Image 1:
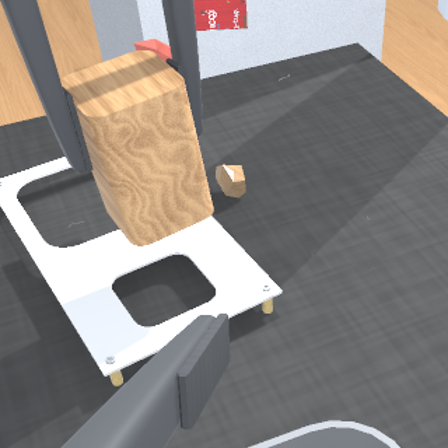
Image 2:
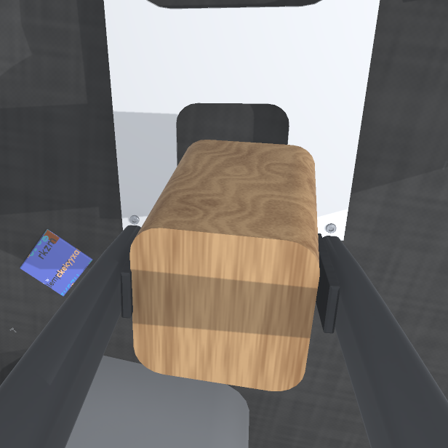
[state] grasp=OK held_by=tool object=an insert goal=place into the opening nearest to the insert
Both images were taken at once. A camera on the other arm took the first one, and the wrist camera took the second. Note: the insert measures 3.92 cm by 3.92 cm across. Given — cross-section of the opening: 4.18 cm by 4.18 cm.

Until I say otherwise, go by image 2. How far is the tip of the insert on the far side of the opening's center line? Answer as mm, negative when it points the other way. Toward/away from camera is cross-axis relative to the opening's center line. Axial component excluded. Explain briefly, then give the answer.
Image 2: tip at (245, 203), opening at (230, 157)
Image 1: tip at (159, 209), opening at (163, 287)
Let g be the gap along the axis, d the offset away from image 2's camera, and s the offset to the right in image 2
s ≈ 6.3 mm
In image 2 it looks 13.4 mm out along the axis: 0.37 g + 0.93 d - 0.04 s = 13.4
In image 1 it looks 33.9 mm out along the axis: 0.74 g - 0.66 d + 0.17 s = 33.9
Solving: g = 42.4 mm, d = -2.2 mm
=> -2.2
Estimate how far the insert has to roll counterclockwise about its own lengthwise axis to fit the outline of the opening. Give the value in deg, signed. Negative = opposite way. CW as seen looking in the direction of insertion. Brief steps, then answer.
Across its tip, its midline runs from (183, 197) to (309, 208)
Matched to the opening, that would run from (183, 198) to (309, 207)
So it's rolled about 1° clockwise
=> 1
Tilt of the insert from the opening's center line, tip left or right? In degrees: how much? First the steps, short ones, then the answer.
Tip at (245, 203)
50 mm back along its center line: (224, 290)
If it were straight, that would be at (239, 298)
The difference has a component of 15.7 px left
At about 4.34 px/mm, that's 15.7 / 4.34 = 3.6 mm
Its rear end leans asin(3.6 / 50) = 4° that way, so its tip points right
=> Right, 4°
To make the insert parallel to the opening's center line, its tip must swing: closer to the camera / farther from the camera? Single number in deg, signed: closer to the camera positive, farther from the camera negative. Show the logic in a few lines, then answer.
If it were straight, the insert would be seen about 26° from end-on
It's seen about 24° from end-on
Its rear end leans 26 - 24 = 2° closer to the camera, so its tip points farther from the camera
=> 2
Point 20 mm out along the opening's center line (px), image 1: (156, 256)
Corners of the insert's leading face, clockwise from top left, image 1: (101, 205), (180, 171), (219, 213), (136, 250)
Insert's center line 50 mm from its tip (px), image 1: (127, 104)
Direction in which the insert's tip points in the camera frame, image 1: [0.09, 0.66, 0.74]
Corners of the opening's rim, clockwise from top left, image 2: (175, 102), (291, 103), (282, 208), (177, 204)
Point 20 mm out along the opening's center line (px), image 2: (227, 178)
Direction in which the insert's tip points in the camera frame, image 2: [0.23, -0.46, 0.86]
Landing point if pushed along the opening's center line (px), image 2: (248, 153)
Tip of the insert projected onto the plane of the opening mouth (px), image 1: (173, 280)
